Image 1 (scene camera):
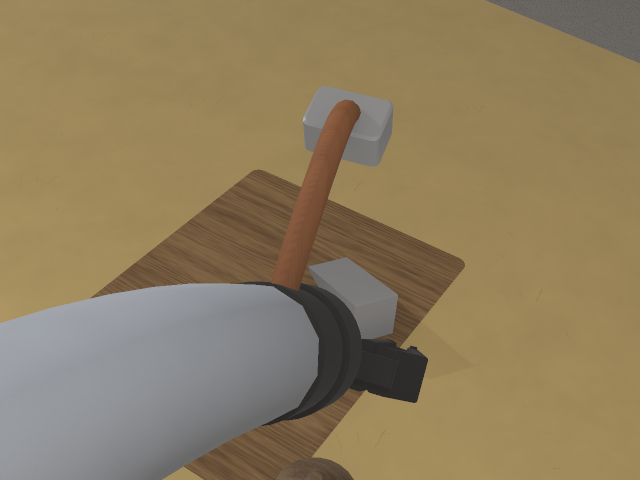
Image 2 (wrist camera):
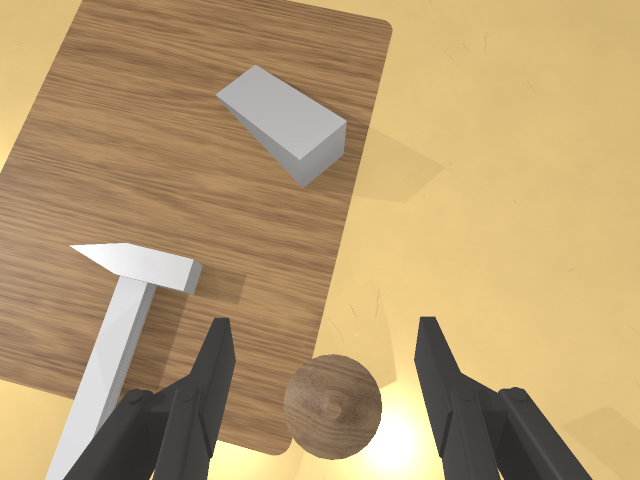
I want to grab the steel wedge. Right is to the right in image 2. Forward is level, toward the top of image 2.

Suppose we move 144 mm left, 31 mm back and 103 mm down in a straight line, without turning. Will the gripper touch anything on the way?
No
